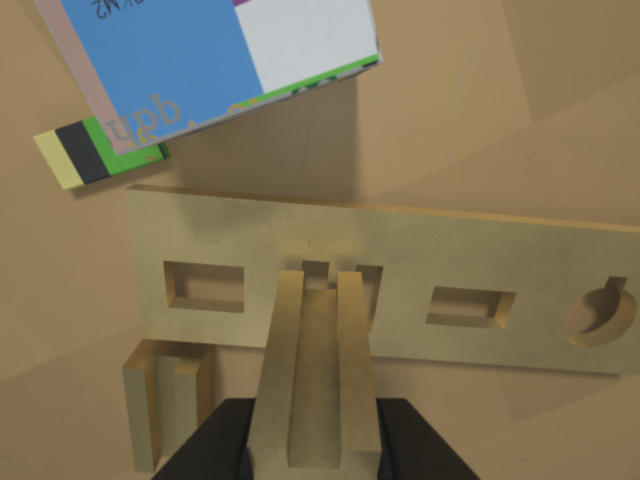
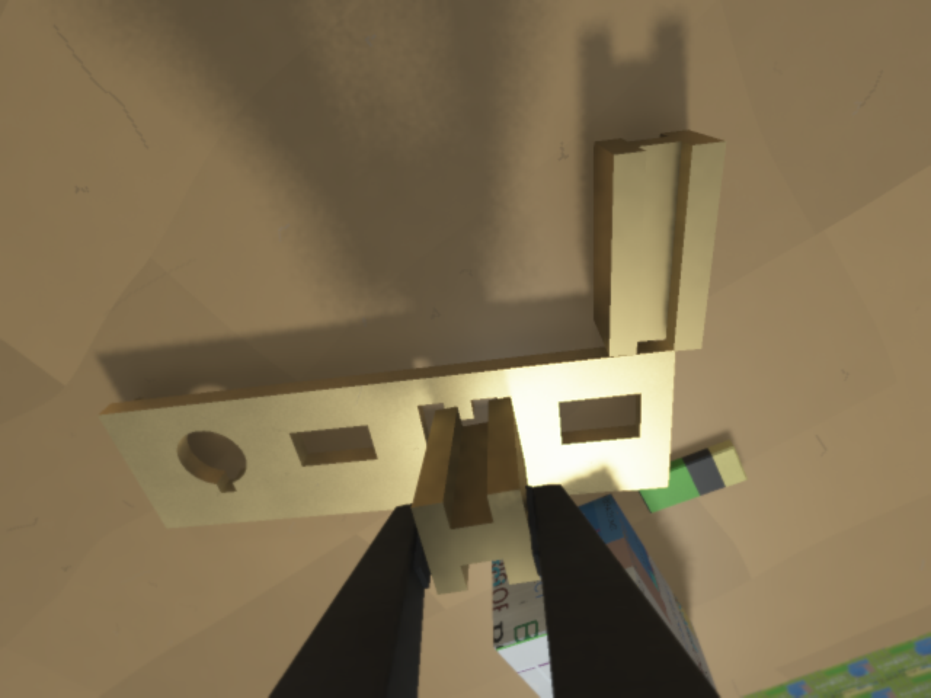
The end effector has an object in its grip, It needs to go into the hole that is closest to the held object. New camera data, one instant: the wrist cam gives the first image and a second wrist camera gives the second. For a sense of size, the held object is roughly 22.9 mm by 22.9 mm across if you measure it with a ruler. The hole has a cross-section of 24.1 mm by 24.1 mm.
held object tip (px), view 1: (320,301)
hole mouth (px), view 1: (338,298)
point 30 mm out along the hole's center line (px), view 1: (345,366)
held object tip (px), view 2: (481,437)
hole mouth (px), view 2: (463,433)
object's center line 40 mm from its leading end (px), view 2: (477,518)
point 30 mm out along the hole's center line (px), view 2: (458,505)
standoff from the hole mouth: 2.6 mm
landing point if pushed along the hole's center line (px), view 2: (481,432)
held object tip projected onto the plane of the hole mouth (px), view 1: (320,296)
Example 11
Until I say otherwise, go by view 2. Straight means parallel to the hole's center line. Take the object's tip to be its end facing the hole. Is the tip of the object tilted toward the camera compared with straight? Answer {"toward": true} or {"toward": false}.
{"toward": false}
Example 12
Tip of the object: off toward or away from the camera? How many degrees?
Away, 11°
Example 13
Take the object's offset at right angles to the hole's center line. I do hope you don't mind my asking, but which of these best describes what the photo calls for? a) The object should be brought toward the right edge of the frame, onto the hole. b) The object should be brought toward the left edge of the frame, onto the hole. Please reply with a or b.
b
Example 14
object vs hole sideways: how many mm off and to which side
5.6 mm, right
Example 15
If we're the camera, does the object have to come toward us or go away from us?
away from us
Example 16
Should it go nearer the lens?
No
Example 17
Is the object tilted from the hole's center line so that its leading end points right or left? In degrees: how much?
right, 1 degree
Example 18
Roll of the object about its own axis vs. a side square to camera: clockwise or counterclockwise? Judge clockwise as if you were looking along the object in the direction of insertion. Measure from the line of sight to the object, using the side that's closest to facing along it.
counterclockwise
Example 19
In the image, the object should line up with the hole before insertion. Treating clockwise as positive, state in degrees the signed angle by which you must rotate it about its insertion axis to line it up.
+5°
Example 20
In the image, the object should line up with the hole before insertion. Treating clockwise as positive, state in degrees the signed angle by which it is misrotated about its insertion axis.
-5°
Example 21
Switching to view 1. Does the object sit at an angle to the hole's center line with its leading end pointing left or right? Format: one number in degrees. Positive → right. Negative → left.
2
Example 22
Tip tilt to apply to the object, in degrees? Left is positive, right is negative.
+2°
